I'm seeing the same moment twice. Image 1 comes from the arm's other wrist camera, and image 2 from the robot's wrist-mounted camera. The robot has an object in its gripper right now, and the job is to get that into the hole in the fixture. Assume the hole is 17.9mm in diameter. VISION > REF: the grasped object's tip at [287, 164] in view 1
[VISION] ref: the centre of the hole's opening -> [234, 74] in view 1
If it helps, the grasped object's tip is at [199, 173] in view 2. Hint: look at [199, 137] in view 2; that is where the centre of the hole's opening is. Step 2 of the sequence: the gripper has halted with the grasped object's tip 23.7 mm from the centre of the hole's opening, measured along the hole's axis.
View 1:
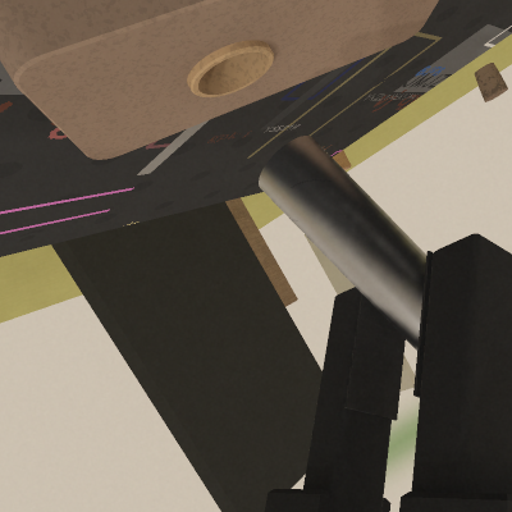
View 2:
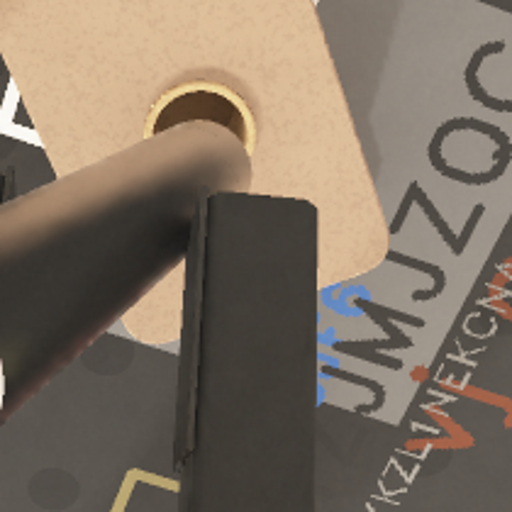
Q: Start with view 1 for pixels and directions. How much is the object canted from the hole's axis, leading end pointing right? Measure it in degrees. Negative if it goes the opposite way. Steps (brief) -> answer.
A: Leading end at [287, 164]
30 mm back along its center line: [373, 252]
If it were straight, that would be at [347, 274]
The difference has a component of 32.0 px right
At about 4.09 px/mm, that's 32.0 / 4.09 = 7.8 mm
Its back end leans asin(7.8 / 30) = 15° that way, so its leading end points left
Answer: -15
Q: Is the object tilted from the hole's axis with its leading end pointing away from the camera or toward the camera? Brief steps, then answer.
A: If it were straight, the object would be seen about 78° from end-on
It's seen about 67° from end-on
Its back end leans 78 - 67 = 11° toward the camera, so its leading end points away from the camera
Answer: away
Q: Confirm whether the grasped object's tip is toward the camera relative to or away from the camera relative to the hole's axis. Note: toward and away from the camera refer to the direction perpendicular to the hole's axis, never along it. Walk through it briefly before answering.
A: View 1: leading end at [287, 164], hole at [234, 74]
View 2: leading end at [199, 173], hole at [199, 137]
Let g be the gap along the axis, d the offset away from view 1's camera, and s the offset to the right in view 1
s ≈ 0.9 mm
In view 1 it looks 21.8 mm out along the axis: 0.93 g + 0.36 d = 21.8
In view 2 it looks -1.1 mm across the axis (right is positive): 0.93 d - 0.36 s = -1.1
Solving: g = 23.8 mm, d = -0.8 mm
Answer: toward
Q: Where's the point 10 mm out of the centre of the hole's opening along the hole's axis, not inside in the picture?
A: [255, 113]
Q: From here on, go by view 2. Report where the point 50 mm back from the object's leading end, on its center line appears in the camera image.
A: [90, 245]
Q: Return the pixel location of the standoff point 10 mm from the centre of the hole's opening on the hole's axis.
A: [202, 152]
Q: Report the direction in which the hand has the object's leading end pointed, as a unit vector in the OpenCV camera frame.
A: [0.33, -0.26, 0.91]
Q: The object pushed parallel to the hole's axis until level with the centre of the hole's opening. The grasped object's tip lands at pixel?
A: [193, 135]
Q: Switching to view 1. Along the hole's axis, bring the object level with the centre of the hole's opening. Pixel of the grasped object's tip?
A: [237, 71]
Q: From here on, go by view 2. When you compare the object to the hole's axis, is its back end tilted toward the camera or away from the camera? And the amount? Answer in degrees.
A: toward, 10 deg
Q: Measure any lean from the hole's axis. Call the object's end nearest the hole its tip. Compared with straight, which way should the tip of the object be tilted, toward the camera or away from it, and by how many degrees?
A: Toward the camera, 10°
